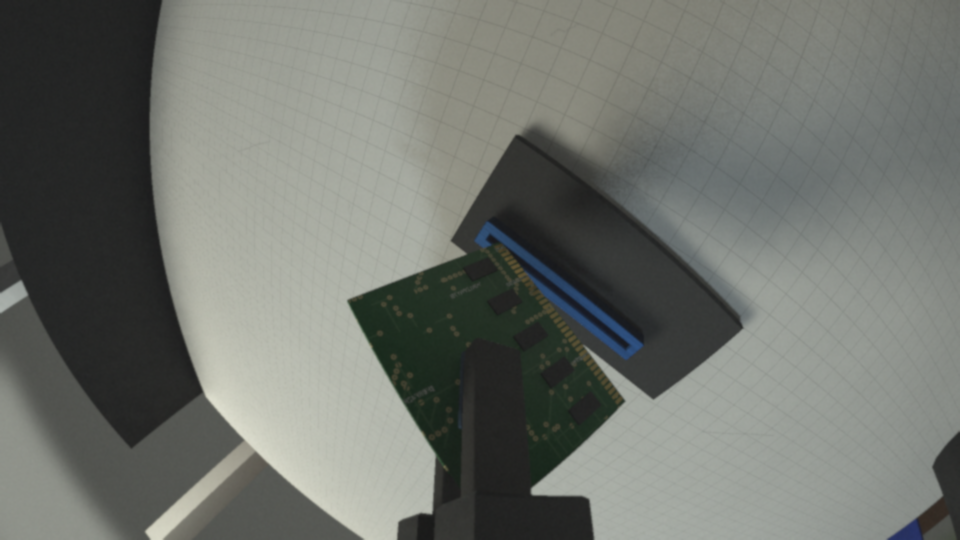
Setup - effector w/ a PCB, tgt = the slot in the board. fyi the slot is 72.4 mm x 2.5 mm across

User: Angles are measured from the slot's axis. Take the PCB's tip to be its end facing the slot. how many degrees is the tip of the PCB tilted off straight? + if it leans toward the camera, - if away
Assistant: +11°
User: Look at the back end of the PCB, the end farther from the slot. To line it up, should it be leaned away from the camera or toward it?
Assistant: Toward it
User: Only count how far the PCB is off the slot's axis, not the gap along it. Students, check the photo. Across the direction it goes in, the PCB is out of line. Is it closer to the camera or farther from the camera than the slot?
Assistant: Closer
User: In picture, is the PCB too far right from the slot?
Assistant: Yes
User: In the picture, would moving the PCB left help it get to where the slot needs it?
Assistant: Yes
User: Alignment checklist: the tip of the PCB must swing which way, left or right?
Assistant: left
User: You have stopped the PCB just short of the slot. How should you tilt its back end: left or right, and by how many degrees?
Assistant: Right, 27°
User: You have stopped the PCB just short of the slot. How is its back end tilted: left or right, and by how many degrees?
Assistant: Left, 27°
